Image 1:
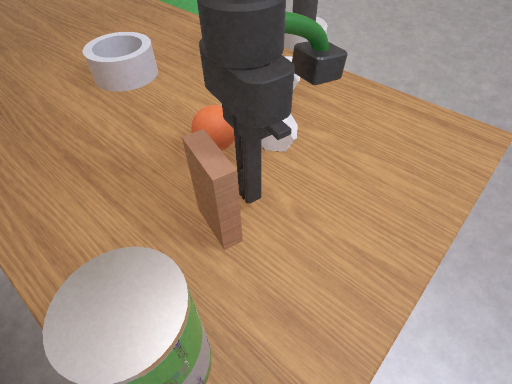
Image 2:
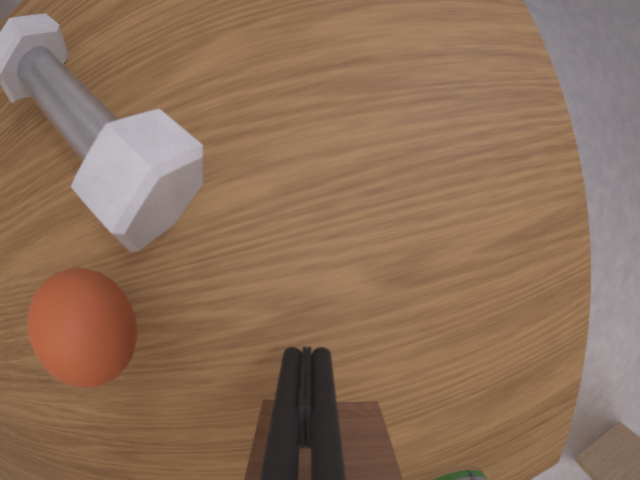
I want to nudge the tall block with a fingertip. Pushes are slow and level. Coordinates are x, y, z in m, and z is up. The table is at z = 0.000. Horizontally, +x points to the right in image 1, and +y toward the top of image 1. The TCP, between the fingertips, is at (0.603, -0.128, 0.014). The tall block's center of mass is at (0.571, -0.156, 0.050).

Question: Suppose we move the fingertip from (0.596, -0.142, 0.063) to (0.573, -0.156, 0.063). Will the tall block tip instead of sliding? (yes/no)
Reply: yes
